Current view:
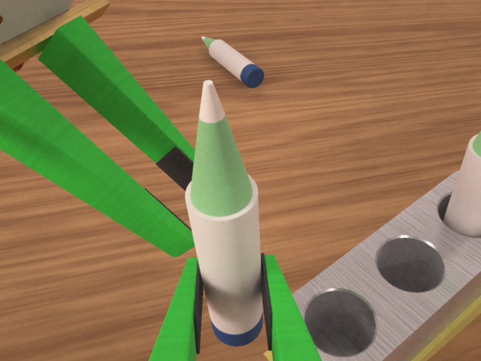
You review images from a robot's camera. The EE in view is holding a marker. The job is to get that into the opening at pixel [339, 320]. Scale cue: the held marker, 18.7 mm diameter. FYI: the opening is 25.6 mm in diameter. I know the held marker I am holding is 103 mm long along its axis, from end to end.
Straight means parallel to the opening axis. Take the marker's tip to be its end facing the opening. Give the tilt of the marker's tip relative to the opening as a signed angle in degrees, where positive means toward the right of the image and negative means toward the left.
-3°

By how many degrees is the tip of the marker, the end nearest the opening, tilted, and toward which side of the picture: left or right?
3° to the left

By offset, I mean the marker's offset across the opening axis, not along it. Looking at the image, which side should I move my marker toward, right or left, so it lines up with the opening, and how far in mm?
Right, 37.2 mm
